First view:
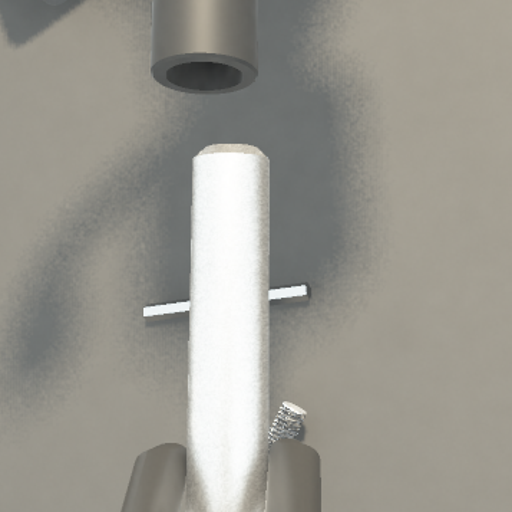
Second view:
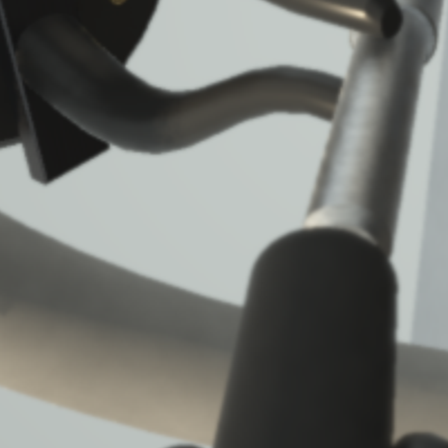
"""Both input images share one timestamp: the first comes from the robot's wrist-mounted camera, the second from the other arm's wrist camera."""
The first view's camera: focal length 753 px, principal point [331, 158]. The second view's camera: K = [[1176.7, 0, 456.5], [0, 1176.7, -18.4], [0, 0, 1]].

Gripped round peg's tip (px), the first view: [231, 148]
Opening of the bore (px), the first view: [204, 76]
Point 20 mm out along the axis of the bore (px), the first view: [203, 215]
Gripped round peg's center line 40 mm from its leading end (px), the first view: [228, 451]
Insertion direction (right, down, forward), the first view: [-0.04, -0.96, 0.27]
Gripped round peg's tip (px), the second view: [344, 251]
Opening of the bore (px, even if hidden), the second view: [324, 285]
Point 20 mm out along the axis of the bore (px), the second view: [337, 177]
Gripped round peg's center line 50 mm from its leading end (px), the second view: [392, 40]
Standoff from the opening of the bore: 10.5 mm
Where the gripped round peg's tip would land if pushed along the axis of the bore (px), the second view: [338, 313]
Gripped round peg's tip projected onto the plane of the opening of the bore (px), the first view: [231, 78]

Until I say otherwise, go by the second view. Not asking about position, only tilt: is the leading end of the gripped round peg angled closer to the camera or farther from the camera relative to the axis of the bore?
Farther

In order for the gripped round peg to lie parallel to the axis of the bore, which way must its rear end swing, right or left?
Left

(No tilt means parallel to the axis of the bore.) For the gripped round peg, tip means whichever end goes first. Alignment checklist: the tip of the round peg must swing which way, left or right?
right

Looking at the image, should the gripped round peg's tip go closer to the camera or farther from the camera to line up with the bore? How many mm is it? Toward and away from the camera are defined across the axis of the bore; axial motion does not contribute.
Closer, 3.4 mm

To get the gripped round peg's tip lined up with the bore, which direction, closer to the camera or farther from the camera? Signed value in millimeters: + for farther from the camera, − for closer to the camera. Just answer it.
-3.4

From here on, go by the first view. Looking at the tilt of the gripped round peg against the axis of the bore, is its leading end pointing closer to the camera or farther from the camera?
Closer

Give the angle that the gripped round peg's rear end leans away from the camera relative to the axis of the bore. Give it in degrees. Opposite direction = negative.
+5

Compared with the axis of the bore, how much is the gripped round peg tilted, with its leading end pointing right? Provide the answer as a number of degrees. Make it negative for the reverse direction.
+1
